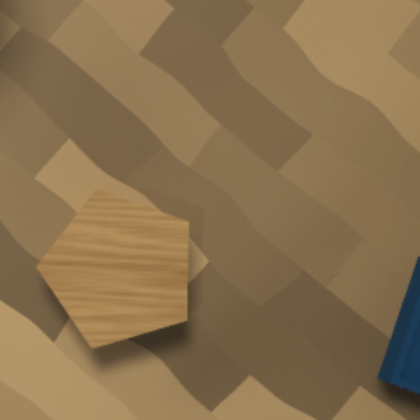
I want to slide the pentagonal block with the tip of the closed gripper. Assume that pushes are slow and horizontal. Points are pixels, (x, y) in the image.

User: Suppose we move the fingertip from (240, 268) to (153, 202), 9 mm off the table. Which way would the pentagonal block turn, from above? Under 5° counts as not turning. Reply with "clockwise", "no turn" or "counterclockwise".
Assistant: counterclockwise
